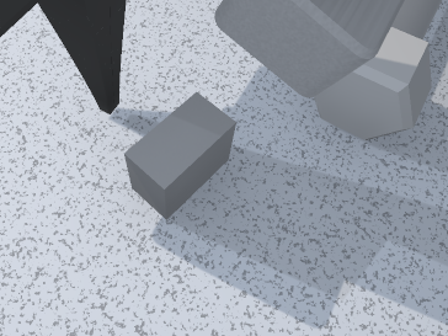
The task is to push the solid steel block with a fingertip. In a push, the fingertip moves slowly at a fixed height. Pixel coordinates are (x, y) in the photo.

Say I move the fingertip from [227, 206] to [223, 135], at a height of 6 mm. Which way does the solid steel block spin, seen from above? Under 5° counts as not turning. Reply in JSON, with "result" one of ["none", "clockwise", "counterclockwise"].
{"result": "counterclockwise"}

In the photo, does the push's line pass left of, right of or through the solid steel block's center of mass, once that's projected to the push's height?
Right of it

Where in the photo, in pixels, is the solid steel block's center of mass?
[181, 156]
